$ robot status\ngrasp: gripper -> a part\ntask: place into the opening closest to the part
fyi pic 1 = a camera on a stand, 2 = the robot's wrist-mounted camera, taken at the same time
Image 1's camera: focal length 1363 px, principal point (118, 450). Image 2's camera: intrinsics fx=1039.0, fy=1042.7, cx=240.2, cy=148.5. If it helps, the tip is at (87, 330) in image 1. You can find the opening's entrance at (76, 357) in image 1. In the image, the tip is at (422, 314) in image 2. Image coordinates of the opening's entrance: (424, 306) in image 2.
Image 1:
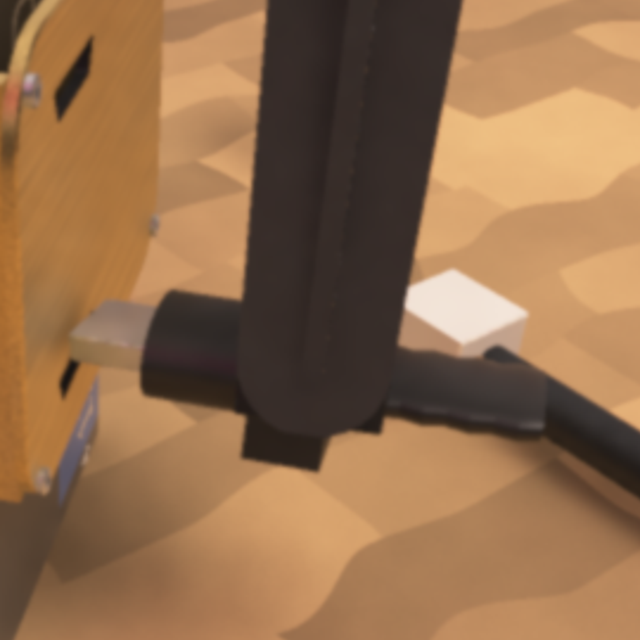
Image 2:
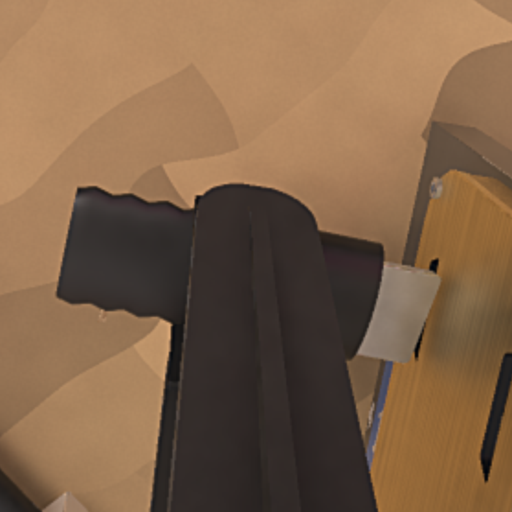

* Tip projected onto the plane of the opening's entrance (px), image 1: (76, 328)

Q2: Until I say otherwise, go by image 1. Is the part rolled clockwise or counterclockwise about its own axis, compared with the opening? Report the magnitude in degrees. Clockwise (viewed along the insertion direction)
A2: Clockwise, 16 degrees

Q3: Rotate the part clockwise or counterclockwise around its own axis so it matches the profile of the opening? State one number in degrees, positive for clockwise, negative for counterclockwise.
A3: -16
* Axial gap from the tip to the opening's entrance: 2 mm
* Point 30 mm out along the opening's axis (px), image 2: (274, 284)

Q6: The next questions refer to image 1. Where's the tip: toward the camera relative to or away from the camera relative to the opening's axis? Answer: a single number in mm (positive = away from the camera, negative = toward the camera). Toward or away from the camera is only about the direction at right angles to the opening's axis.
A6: -3
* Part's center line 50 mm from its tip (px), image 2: (164, 263)
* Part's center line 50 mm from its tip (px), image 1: (412, 384)
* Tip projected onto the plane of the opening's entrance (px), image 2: (431, 316)
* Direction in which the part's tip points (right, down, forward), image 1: [-0.96, -0.18, 0.22]
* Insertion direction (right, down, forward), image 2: [0.98, 0.16, 0.10]

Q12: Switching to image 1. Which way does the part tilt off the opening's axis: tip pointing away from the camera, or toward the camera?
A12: Away

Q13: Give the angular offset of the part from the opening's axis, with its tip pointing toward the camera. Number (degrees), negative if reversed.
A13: -3
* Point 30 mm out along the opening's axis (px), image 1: (265, 384)

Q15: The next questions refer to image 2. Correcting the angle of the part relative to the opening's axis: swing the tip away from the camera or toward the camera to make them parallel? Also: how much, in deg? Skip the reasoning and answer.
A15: Toward, 1 degree

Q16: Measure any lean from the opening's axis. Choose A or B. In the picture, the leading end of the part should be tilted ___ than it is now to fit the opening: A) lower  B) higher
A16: B

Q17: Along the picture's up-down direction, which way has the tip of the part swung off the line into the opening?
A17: Downward
